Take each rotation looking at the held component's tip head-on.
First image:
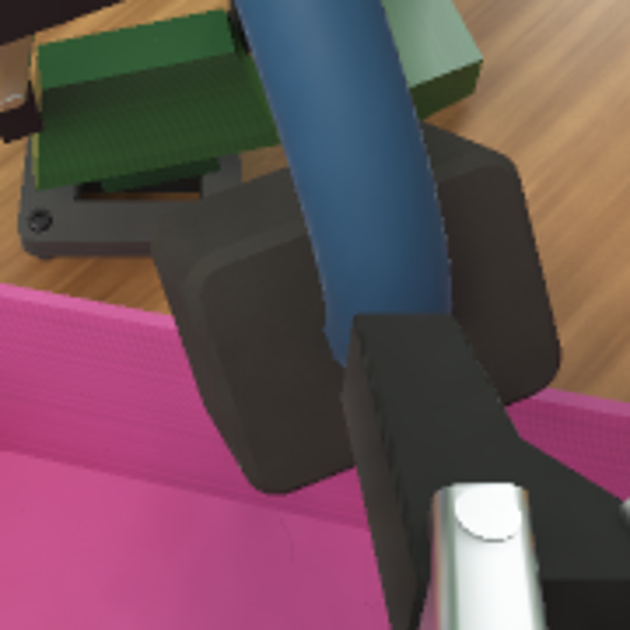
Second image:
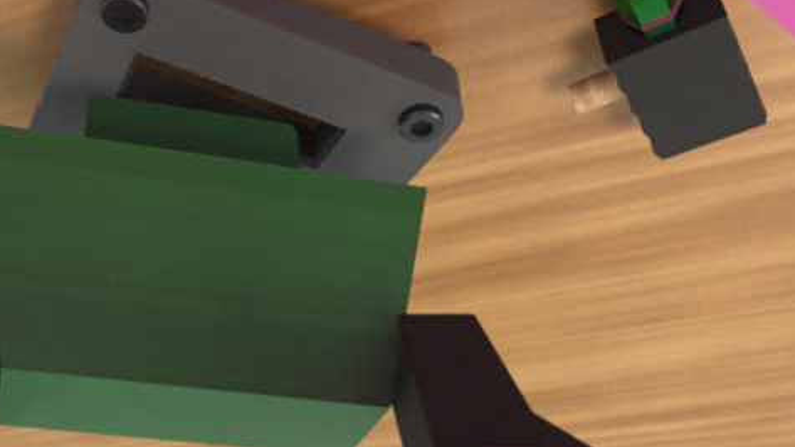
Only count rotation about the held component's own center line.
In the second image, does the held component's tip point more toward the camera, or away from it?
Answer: away
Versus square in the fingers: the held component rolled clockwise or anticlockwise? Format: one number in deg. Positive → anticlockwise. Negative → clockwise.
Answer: 12
